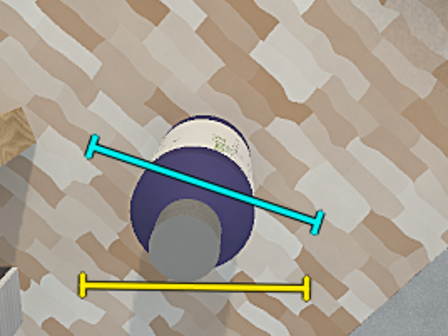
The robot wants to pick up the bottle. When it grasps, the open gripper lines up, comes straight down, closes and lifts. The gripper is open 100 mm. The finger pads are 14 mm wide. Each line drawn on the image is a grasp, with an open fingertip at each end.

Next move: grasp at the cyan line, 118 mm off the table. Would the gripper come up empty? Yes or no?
Yes
